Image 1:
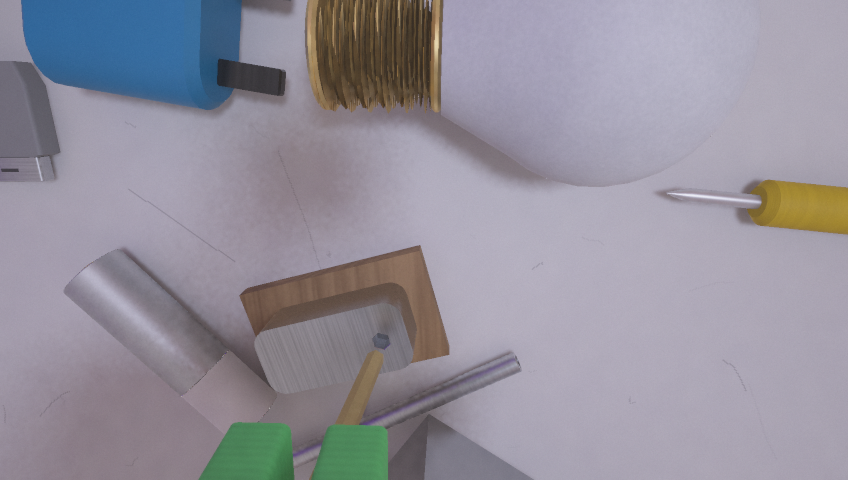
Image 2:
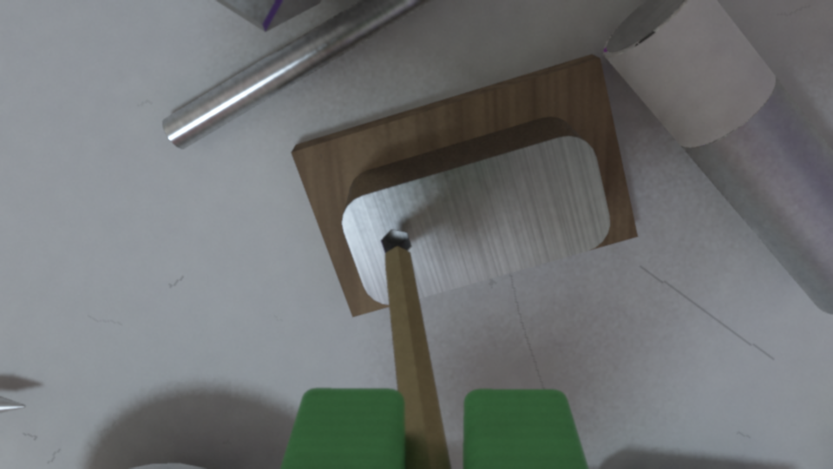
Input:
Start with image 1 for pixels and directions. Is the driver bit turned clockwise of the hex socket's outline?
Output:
Yes.
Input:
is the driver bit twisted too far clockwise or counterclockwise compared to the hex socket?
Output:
clockwise
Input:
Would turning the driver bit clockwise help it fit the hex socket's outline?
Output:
No.
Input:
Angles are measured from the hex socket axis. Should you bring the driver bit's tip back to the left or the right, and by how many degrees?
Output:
The left, 4°
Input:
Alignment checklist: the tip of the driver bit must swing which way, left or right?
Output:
left
